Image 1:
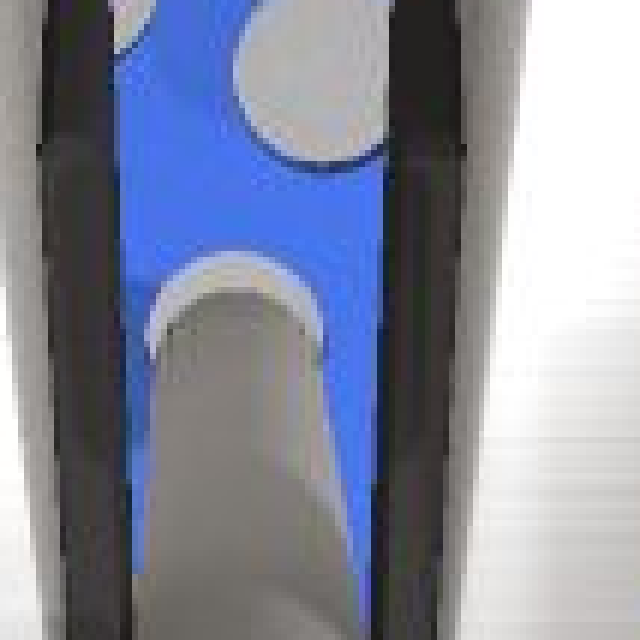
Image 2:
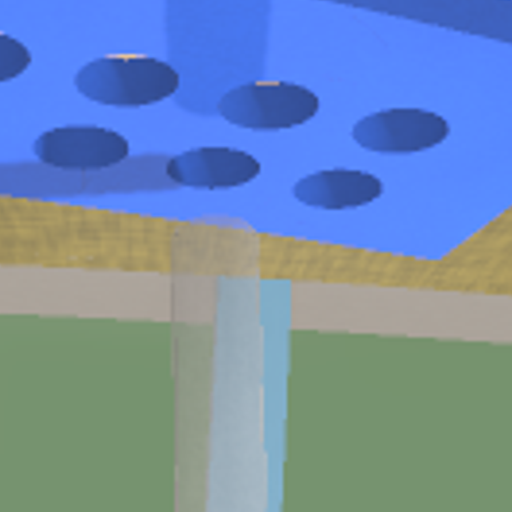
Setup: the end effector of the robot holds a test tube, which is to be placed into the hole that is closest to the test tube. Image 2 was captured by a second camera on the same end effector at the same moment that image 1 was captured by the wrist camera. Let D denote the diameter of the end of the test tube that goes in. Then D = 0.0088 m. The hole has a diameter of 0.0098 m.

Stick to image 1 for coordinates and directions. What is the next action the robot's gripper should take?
It's lined up and straight, so slide it straight in.

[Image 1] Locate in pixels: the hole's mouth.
[235, 346]

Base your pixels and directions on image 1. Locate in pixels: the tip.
[236, 374]

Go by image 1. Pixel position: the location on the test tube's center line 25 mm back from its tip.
[241, 470]

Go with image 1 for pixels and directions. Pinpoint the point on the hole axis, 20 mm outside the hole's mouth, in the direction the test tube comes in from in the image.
[237, 416]

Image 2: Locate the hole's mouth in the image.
[213, 168]

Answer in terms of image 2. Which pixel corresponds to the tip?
[214, 231]

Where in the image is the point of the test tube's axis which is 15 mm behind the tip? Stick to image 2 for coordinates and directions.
[217, 368]

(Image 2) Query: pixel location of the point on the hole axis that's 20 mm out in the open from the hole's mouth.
[217, 348]

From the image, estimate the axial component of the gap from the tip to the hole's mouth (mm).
7.1 mm

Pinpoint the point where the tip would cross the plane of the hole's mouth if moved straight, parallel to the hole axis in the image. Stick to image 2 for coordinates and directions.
[213, 169]

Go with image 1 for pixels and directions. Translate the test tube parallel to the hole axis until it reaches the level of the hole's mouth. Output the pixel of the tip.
[235, 350]
